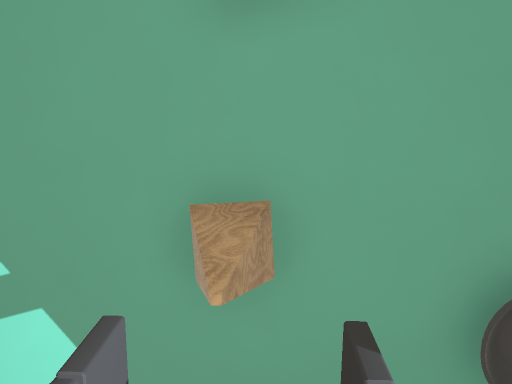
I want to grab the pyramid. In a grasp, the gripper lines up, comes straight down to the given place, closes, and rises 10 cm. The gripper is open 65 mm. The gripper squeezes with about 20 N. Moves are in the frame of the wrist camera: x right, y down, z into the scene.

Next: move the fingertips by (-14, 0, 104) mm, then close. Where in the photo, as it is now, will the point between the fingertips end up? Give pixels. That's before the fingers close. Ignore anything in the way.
(218, 283)

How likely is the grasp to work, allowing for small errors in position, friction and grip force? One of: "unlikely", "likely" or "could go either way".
likely
